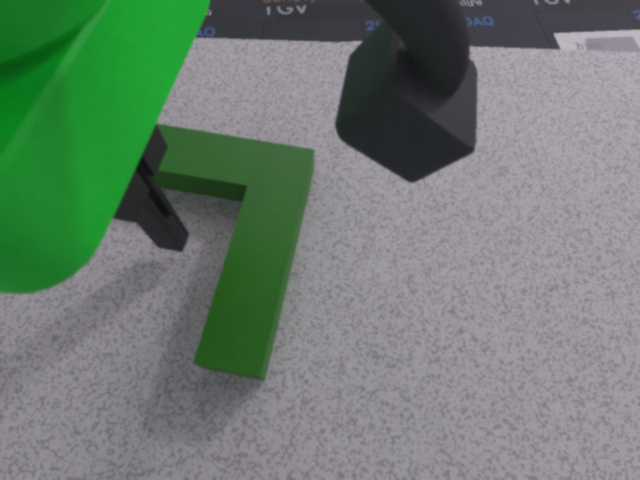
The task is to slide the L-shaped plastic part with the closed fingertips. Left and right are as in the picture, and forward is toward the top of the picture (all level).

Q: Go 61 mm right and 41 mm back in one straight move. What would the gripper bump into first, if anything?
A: The L-shaped plastic part
